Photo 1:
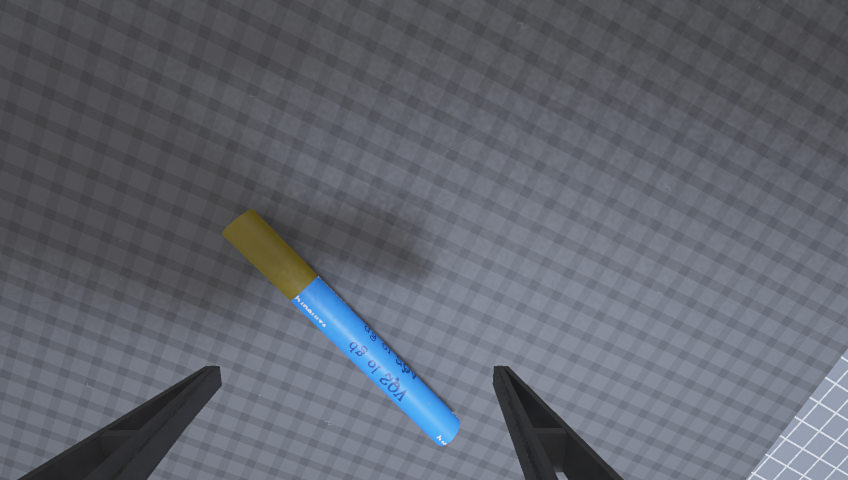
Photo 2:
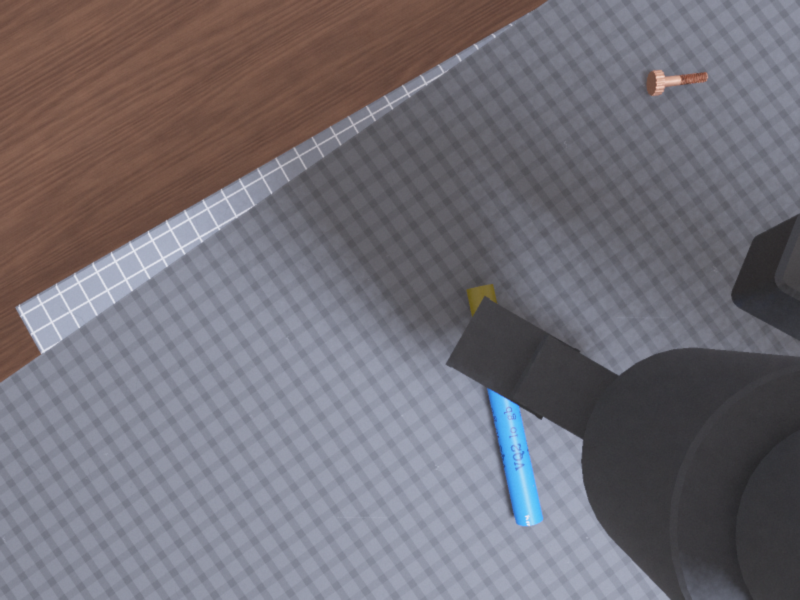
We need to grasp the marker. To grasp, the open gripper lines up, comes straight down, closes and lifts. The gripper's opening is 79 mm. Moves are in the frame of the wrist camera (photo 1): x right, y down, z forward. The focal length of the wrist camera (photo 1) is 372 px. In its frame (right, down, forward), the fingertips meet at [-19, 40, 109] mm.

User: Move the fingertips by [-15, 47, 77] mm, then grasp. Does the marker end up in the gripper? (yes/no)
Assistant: no
